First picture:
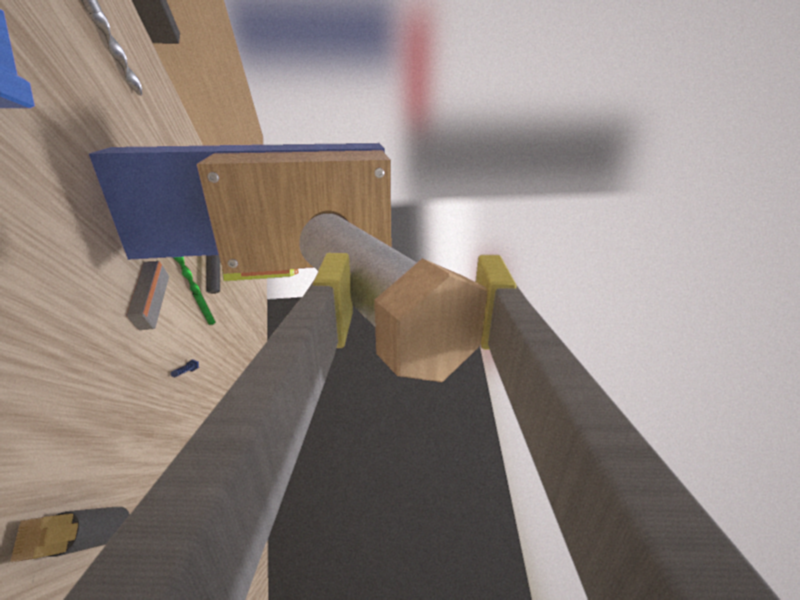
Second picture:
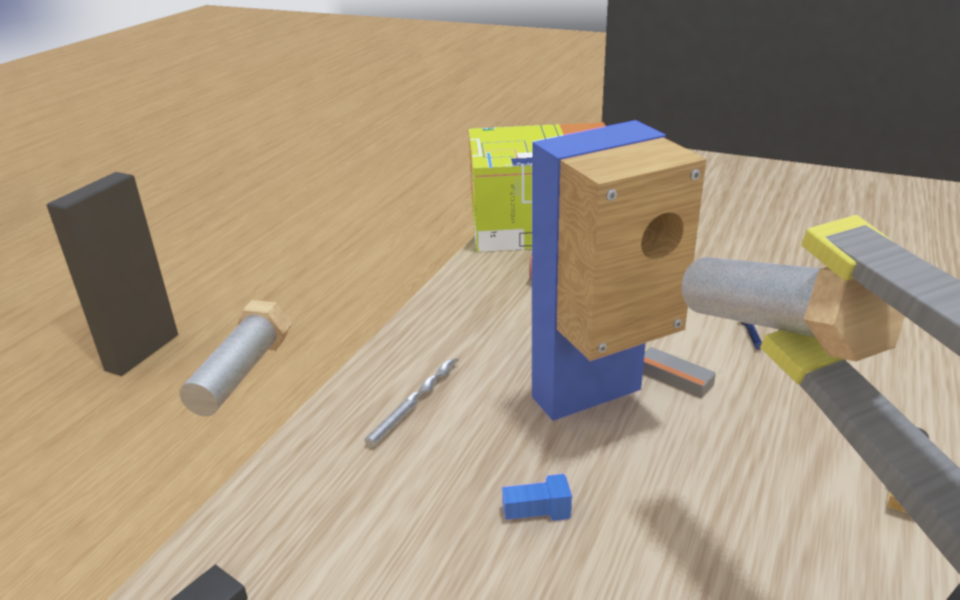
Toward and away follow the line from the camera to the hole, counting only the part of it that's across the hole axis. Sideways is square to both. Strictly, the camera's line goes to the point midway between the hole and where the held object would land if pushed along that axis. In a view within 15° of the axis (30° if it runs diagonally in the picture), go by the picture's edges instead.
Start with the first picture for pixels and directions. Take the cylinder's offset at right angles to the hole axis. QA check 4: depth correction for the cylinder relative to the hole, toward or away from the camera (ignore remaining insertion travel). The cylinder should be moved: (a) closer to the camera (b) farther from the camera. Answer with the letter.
b
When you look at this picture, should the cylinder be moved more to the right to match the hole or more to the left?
right
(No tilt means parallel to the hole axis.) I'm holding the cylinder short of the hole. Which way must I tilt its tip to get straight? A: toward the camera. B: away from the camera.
A
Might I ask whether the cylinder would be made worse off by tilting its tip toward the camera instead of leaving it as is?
No
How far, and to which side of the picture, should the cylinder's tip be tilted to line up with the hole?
22° to the right
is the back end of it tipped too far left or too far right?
right
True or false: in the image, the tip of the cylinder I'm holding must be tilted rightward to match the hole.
True
